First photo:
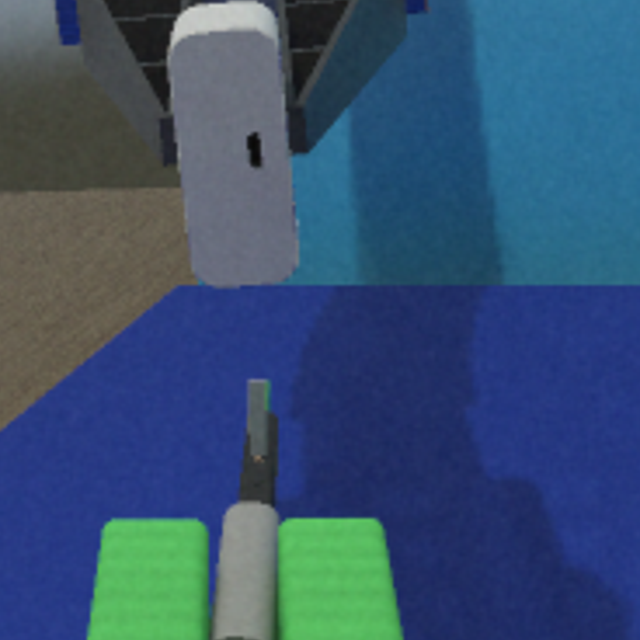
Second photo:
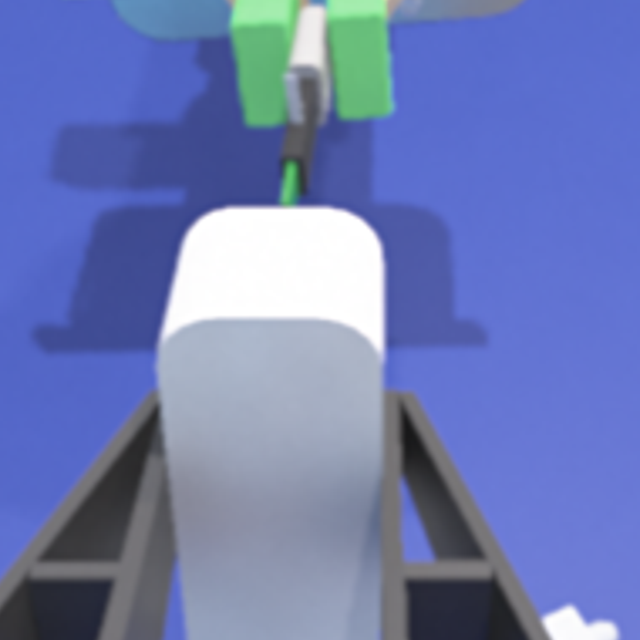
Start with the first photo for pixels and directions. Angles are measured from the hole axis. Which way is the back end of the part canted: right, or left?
It's canted left.
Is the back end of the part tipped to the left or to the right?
left
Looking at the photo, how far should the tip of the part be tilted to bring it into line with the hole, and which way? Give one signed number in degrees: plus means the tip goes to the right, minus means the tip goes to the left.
-3°
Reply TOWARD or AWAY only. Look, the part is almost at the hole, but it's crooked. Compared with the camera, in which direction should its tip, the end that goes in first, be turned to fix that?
TOWARD
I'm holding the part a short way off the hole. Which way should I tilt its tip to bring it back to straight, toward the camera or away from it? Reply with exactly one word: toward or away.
toward
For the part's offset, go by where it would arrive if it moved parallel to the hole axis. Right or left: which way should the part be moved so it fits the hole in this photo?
left
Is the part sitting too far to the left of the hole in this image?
No
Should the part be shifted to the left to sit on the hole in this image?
Yes
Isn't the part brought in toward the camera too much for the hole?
No
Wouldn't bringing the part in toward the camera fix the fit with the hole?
Yes
